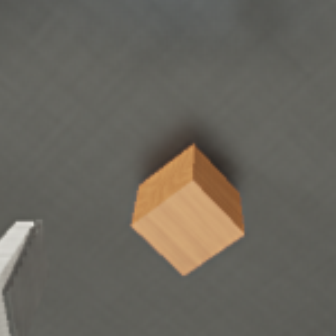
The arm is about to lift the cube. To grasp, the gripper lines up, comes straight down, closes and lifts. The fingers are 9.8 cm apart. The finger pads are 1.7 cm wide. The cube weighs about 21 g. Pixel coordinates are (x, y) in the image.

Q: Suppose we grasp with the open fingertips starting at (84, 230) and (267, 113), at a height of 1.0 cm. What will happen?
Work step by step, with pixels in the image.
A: Way in: clear.
The fingers overlap it by 2.3 cm from their tips.
Width at the pads: 3.2 cm
Once gripped, the pads press on it head-on.
Weight: about 21 g
Center of mass: (188, 208), 1.4 cm horizontally from the middle of where it's gripped
The pads can hold that.
Answer: It's held firmly, and lifts cleanly.
